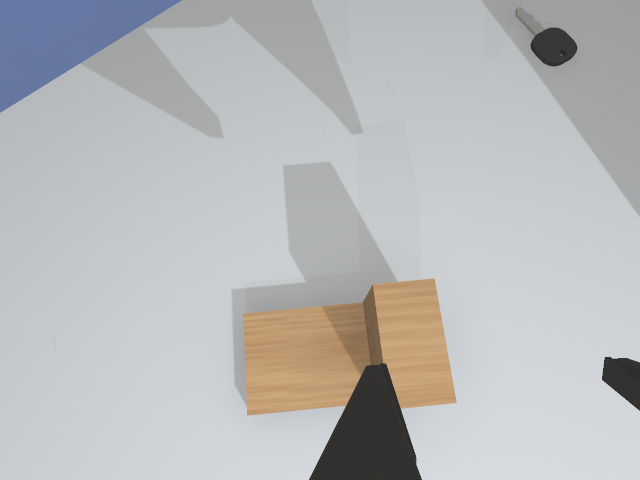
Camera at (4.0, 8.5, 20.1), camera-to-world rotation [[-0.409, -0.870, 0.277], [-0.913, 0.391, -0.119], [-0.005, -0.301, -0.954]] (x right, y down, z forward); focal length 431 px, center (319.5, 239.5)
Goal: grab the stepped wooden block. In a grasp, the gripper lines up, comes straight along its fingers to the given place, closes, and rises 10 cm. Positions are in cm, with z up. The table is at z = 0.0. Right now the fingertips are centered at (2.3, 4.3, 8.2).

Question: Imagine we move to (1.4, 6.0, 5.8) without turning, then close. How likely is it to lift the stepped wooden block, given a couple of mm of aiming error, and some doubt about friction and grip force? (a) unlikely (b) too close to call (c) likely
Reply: a

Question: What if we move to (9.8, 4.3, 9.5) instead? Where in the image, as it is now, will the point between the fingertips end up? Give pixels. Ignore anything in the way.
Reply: (373, 115)

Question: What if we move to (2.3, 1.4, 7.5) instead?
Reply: (570, 328)

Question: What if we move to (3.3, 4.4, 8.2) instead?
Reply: (469, 338)

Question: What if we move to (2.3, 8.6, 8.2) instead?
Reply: (343, 445)

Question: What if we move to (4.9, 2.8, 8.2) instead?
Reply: (490, 261)

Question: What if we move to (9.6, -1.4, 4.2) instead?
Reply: (482, 145)

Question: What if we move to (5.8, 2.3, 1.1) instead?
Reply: (431, 279)
